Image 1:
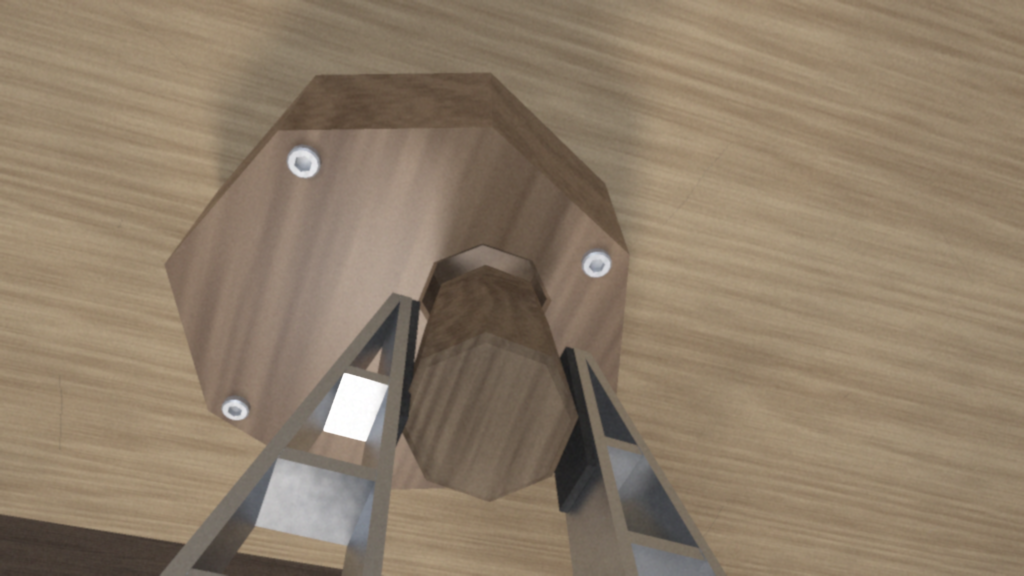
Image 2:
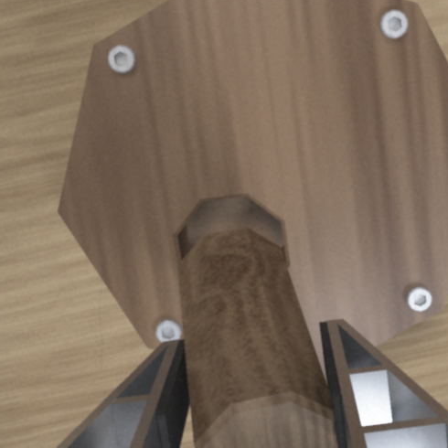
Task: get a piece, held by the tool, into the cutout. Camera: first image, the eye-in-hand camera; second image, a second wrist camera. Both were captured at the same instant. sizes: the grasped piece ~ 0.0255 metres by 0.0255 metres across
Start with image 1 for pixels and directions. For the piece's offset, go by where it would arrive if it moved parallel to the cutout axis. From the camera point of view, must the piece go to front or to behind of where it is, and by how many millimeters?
To behind, 1.8 mm

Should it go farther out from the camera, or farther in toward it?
Farther out from the camera, 1.8 mm.

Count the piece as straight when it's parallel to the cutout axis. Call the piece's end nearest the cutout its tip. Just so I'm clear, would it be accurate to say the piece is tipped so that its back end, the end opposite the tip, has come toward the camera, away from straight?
Yes

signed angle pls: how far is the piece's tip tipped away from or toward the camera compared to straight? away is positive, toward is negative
+20°

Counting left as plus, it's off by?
-0.6 mm
